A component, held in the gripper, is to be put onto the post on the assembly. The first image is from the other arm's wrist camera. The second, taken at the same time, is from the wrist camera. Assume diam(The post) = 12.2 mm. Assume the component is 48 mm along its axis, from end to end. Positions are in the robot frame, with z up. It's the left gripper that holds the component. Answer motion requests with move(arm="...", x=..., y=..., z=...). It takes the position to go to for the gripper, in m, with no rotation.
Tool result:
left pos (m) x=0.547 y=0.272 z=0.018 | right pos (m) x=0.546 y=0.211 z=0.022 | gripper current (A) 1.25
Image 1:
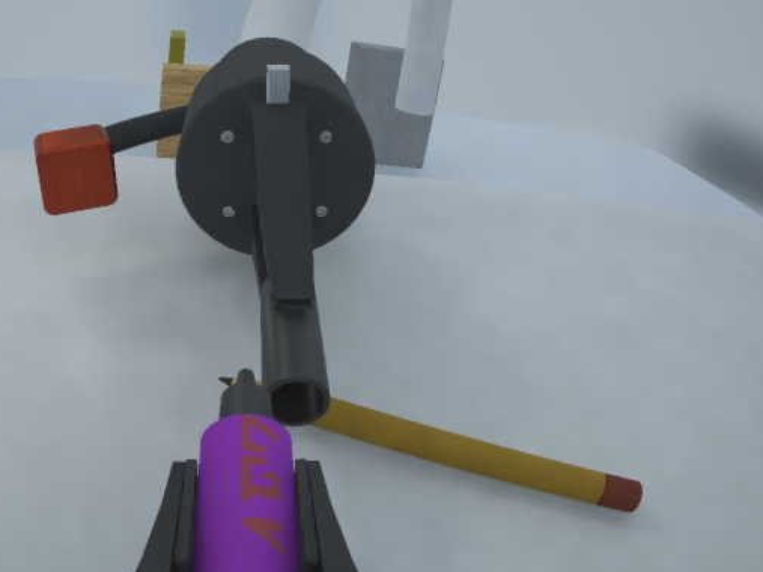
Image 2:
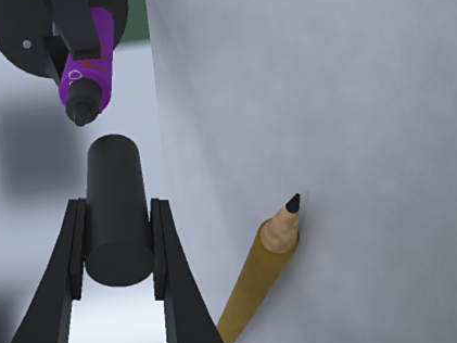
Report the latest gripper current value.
1.25 A
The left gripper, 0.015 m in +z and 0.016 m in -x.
move(arm="left", x=0.531, y=0.272, z=0.033)
